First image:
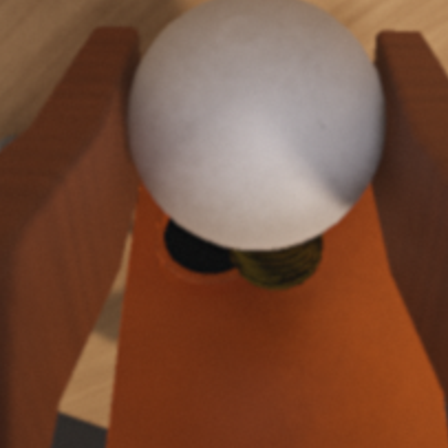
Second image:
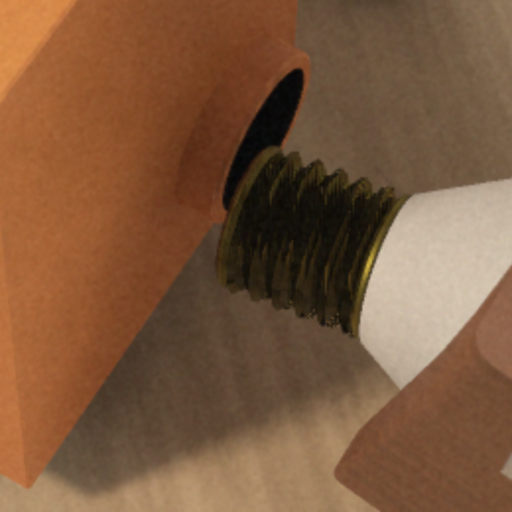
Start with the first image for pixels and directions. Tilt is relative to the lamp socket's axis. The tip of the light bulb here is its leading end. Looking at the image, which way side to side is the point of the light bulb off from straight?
Right

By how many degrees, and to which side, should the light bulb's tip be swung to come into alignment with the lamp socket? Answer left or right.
6.2 degrees, left

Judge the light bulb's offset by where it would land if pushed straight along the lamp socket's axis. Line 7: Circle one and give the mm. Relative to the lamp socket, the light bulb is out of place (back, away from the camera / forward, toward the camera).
Forward, toward the camera, 7.2 mm

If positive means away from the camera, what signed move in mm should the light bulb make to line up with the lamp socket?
+7.2 mm

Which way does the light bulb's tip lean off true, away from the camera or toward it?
Away

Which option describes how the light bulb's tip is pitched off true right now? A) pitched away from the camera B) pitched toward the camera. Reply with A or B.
A

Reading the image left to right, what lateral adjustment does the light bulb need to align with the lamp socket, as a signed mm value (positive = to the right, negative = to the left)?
-12.4 mm

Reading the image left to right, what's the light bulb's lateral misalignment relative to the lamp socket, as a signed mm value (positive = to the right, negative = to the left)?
+12.4 mm
